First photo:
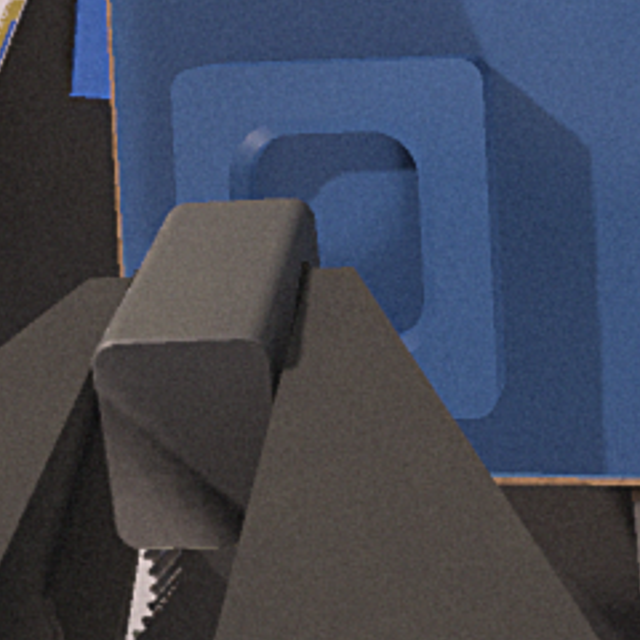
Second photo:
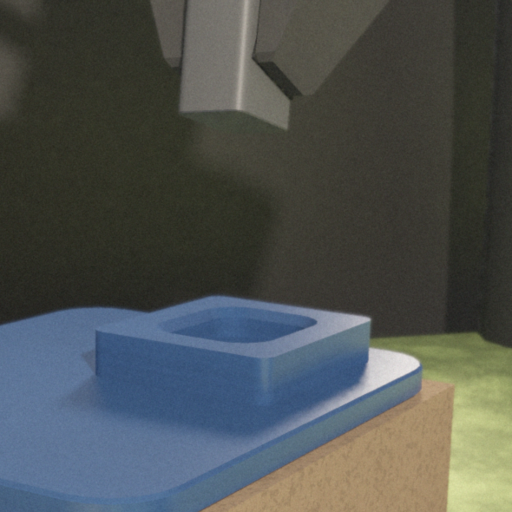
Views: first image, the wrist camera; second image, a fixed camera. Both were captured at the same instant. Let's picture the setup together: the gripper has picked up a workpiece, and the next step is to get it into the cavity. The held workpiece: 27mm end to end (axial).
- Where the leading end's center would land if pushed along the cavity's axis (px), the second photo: (229, 324)
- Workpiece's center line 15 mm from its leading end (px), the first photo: (219, 370)
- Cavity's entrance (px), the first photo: (331, 241)
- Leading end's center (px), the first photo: (248, 290)
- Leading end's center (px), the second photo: (234, 122)
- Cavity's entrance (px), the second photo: (238, 323)
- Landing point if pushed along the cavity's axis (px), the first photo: (337, 224)

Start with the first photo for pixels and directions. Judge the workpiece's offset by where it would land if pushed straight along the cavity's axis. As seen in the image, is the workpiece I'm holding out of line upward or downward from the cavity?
upward

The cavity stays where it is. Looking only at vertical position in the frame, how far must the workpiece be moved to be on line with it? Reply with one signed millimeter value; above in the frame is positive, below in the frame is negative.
-2 mm
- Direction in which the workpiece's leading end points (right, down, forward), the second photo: [-0.07, 1.00, -0.06]

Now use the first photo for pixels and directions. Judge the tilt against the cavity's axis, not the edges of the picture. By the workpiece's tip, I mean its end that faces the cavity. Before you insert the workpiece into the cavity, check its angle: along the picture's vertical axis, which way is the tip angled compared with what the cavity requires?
Up
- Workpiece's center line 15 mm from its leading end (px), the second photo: (240, 39)
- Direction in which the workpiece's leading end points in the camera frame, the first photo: [0.07, -0.26, 0.96]

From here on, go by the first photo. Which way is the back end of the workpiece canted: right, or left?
It's canted right.

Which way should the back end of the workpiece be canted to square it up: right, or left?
It should be canted left.
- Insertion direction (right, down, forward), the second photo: [-0.05, 0.98, 0.20]
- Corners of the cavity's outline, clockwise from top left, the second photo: (154, 327), (227, 306), (318, 319), (250, 343)

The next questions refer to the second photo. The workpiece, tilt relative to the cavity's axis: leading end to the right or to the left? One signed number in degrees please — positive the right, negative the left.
-3

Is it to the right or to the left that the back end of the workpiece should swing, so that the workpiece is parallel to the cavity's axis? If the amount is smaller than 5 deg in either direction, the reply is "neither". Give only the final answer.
neither

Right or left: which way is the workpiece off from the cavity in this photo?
It's off to the left.
